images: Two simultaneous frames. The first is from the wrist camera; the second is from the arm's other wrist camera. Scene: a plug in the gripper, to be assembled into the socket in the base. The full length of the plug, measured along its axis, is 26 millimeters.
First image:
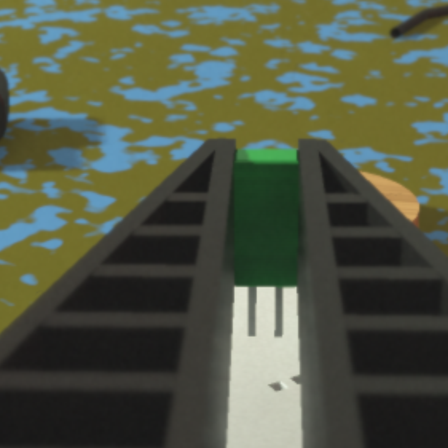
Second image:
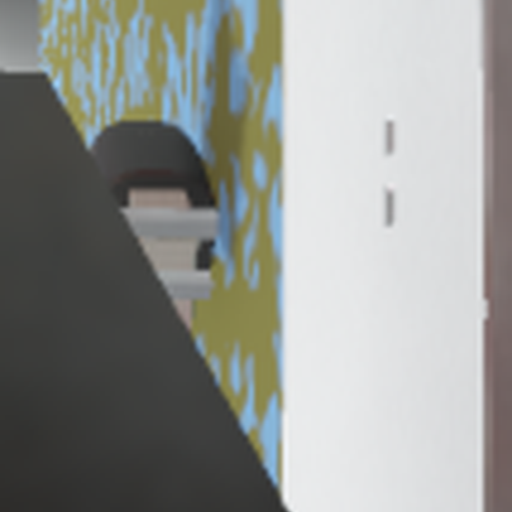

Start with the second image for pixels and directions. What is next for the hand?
Roll the plug 32.3 deg counterclockwise, as seen from its rear end. Move the plug 4.2 mm up in the image and 0.7 mm farther from the camera. Then guide it straight in.
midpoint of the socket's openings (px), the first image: (288, 382)
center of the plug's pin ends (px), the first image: (265, 334)
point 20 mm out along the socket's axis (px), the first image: (291, 250)
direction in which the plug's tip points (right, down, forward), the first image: [0.00, 0.92, 0.39]
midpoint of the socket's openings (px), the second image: (390, 170)
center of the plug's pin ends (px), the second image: (213, 255)
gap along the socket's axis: 8.9 mm
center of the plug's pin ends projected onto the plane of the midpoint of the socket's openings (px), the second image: (392, 254)
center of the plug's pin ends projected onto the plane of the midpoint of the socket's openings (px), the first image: (264, 392)

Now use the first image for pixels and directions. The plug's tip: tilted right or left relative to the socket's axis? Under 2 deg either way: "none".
none
